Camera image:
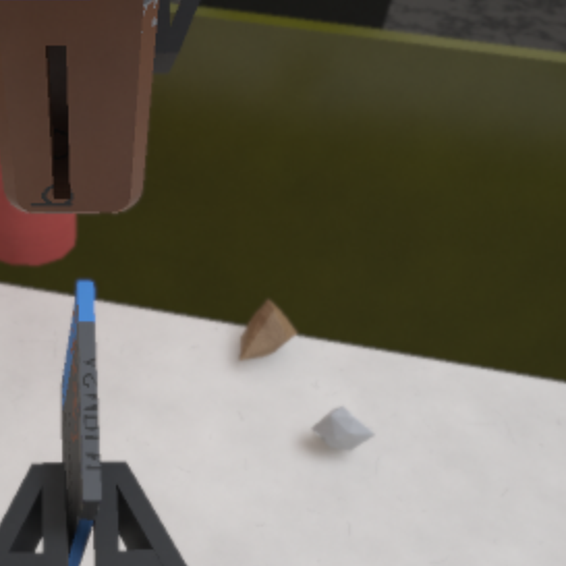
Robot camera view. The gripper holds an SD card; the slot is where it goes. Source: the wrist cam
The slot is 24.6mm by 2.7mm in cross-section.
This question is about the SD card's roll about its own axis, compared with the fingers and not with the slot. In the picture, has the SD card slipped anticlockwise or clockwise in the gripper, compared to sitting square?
clockwise
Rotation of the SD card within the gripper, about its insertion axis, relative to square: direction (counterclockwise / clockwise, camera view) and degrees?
clockwise, 7.0°
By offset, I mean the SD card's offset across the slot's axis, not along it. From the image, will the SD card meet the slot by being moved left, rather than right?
Yes
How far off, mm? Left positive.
-2 mm
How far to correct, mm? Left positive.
2 mm
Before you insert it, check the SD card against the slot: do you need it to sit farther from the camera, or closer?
Closer
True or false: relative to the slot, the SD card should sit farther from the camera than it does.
False
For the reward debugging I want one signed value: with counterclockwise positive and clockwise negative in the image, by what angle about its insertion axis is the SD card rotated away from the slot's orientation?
-7.0°
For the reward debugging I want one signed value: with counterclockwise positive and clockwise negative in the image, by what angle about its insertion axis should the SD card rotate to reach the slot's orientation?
7.0°
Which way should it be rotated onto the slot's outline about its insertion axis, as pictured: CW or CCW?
CCW
